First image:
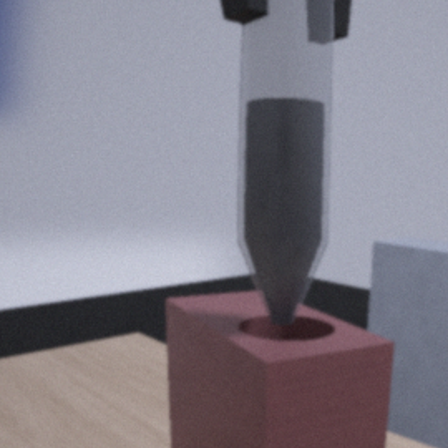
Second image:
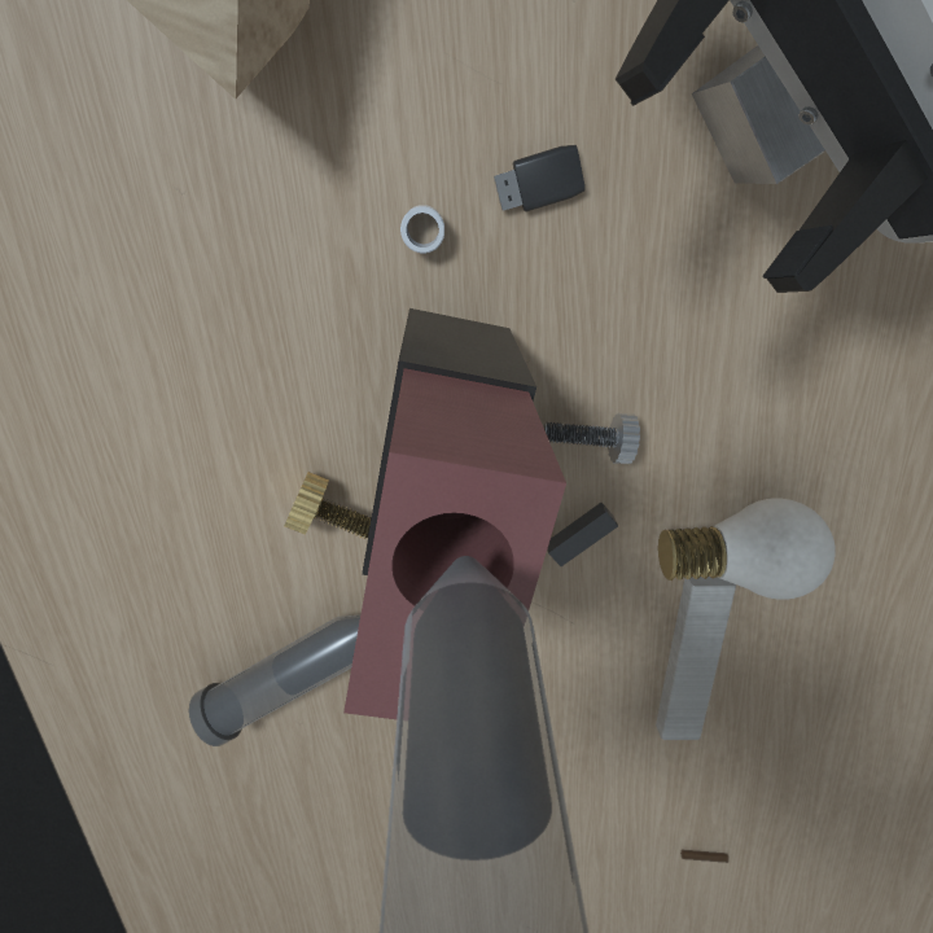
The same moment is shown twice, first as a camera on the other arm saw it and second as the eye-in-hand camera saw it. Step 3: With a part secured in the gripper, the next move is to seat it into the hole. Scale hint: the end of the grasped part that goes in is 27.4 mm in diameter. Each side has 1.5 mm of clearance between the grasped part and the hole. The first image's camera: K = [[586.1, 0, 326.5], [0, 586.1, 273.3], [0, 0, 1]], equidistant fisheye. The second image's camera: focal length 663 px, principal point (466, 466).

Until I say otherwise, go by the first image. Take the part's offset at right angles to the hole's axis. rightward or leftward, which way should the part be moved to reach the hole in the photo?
rightward
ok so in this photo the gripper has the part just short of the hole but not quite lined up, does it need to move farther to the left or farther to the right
farther to the right
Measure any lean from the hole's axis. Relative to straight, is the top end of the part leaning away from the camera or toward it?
It leans 2 degrees away from the camera.
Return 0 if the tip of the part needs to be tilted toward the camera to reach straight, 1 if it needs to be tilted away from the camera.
1
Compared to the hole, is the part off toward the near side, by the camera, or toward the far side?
Toward the near side, 2.9 mm.
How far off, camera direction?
2.9 mm too close to the camera.
